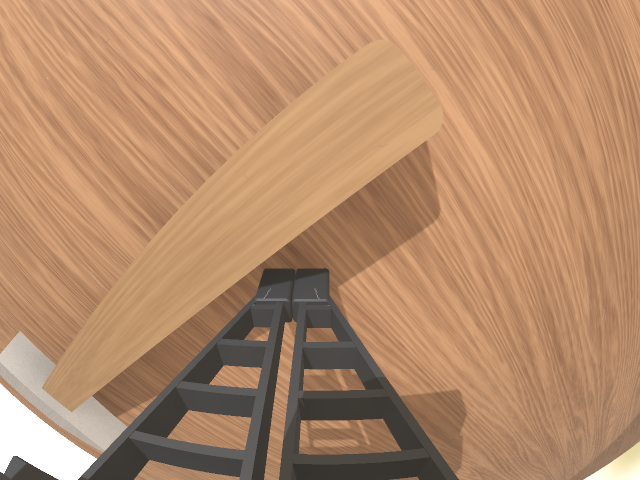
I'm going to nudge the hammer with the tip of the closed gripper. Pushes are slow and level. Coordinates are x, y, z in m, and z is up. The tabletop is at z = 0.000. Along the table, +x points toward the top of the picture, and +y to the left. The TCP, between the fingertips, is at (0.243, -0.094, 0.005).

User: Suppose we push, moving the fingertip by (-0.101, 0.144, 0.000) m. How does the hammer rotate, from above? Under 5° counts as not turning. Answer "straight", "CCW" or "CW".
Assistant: straight
